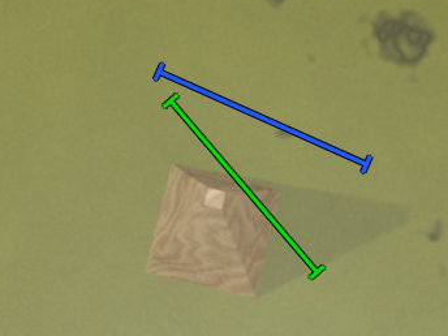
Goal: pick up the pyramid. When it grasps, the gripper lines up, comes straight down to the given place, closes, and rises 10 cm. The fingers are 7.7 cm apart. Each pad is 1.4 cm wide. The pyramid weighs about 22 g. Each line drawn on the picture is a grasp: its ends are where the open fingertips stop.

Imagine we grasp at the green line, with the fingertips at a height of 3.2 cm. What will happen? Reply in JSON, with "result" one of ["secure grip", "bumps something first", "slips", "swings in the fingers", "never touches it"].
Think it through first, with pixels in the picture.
Open fingertips: [170, 100] and [317, 272]
Way in: clear.
The fingers overlap it by 1.7 cm from their tips.
They meet a corner or a slope.
That's too steep for friction to hold.
Answer: {"result": "slips"}
